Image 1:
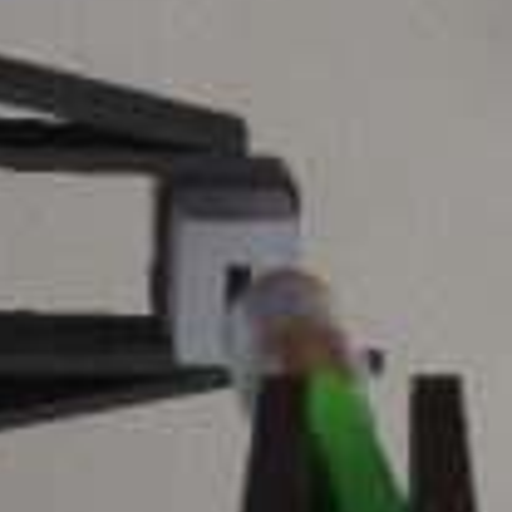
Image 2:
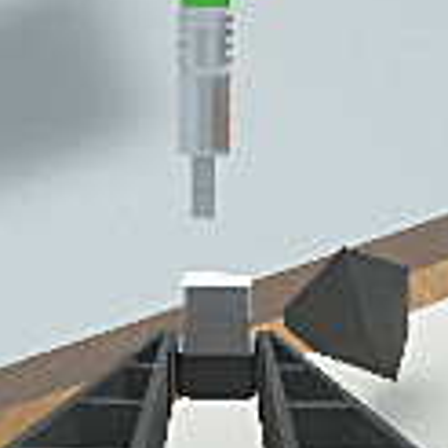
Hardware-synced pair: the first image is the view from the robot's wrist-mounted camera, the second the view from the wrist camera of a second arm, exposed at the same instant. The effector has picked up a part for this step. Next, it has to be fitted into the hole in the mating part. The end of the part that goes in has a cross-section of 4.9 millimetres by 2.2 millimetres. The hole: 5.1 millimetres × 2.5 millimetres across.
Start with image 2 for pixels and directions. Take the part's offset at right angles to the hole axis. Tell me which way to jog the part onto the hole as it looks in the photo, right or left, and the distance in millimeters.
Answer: Right, 3 millimeters

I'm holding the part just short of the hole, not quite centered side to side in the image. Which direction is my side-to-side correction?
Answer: Rightward.

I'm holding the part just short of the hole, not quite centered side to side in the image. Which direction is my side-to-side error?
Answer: Leftward.

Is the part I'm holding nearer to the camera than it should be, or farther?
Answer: It's farther than it should be.

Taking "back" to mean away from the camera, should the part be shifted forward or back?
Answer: forward

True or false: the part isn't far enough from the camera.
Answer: False
